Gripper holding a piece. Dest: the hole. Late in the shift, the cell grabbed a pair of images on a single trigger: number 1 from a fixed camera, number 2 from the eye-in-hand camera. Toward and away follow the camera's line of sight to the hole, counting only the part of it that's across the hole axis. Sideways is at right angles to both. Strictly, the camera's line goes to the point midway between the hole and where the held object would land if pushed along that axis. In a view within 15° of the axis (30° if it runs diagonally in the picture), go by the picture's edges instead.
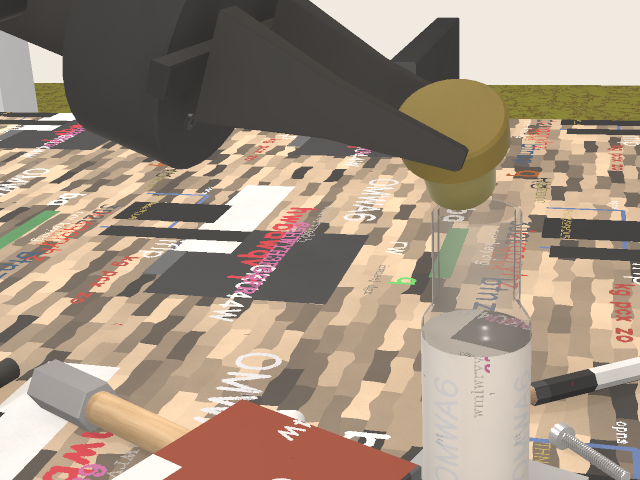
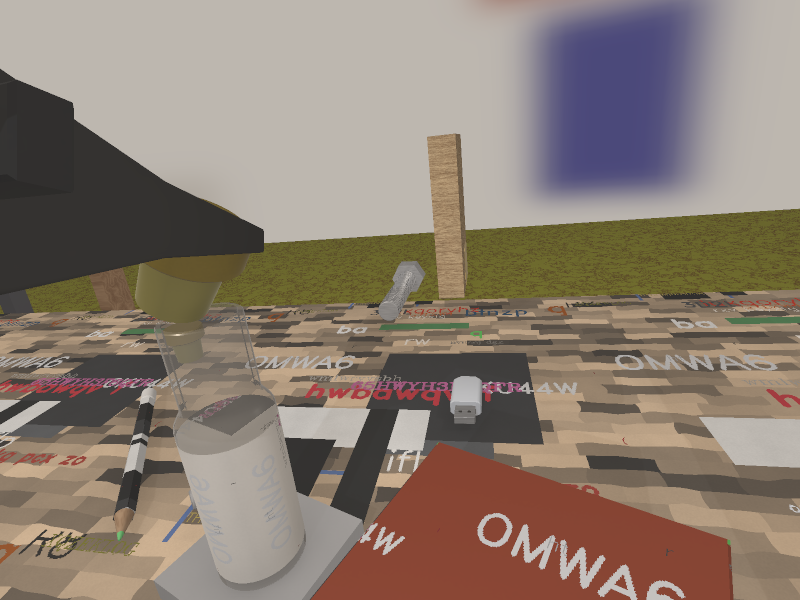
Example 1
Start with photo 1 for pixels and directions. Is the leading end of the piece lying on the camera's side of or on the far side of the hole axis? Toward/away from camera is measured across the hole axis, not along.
far side
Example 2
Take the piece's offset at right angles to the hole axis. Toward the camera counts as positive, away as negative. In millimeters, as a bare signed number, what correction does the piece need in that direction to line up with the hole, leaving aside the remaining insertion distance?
4.3
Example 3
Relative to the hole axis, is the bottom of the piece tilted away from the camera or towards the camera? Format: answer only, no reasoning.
away
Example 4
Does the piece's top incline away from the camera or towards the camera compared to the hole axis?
towards
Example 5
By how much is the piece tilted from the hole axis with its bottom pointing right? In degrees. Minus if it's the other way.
6
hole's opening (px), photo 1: (476, 211)
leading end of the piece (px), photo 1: (461, 183)
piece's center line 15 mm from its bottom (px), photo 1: (455, 151)
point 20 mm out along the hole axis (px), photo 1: (476, 147)
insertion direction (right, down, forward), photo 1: [0.05, 0.94, 0.33]
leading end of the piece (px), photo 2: (173, 301)
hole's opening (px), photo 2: (200, 317)
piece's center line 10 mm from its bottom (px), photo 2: (181, 275)
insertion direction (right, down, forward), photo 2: [0.10, 0.94, 0.32]
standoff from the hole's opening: 7.6 mm
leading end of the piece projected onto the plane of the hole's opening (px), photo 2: (180, 323)
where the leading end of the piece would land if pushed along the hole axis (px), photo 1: (461, 206)
